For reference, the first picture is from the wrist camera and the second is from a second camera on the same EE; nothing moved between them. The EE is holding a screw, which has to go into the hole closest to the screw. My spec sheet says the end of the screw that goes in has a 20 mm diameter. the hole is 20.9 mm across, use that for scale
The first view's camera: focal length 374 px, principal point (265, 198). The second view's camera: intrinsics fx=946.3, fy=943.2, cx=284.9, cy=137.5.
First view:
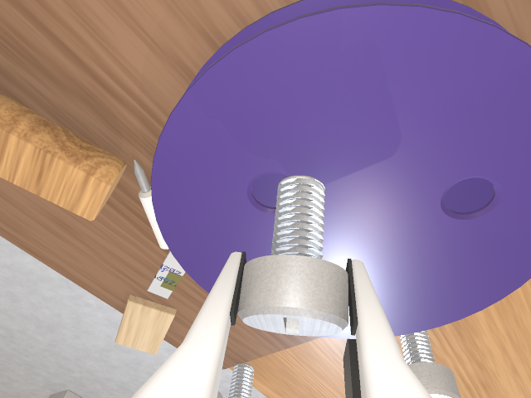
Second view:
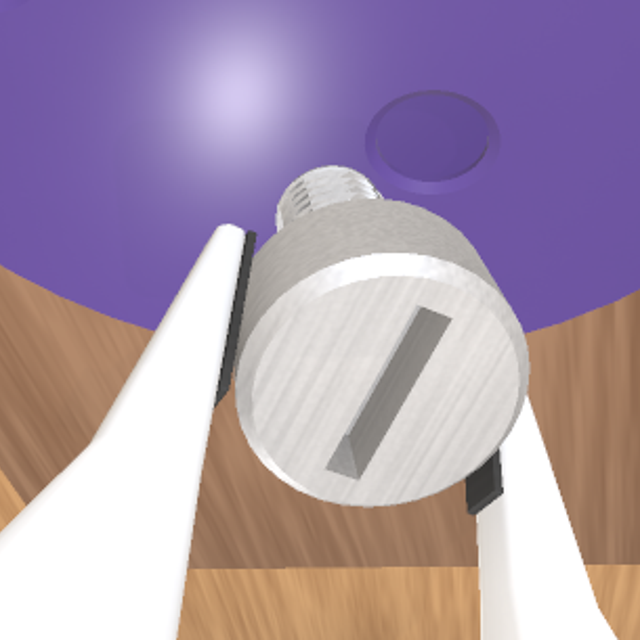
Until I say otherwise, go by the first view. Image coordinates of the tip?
(301, 187)

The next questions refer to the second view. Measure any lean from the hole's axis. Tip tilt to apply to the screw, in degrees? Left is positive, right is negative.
-11°

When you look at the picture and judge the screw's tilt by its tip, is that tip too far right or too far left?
The tip is too far left.

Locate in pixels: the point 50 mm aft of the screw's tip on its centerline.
(378, 368)

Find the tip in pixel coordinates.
(329, 213)

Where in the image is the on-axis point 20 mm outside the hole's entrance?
(434, 218)

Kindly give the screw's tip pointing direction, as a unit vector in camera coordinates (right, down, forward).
[-0.08, -0.33, 0.94]

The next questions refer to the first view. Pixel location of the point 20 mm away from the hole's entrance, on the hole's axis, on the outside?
(269, 222)

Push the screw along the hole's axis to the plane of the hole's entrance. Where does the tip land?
(302, 169)

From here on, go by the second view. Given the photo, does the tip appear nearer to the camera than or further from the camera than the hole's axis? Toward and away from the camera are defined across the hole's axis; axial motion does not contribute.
Further

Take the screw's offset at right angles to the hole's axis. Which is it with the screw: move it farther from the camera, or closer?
Move it closer to the camera, 6.6 mm.

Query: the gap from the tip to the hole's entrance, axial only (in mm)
12.8 mm

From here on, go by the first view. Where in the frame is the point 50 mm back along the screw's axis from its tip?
(292, 308)

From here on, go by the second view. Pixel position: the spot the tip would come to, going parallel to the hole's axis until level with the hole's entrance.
(334, 167)

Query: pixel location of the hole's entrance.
(431, 144)

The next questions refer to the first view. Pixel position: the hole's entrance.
(273, 193)

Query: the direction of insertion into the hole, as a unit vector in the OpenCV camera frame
[0.10, -0.62, 0.77]

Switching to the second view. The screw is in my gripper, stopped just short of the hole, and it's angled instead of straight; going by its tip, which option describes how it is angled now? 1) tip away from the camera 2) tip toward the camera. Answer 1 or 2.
1
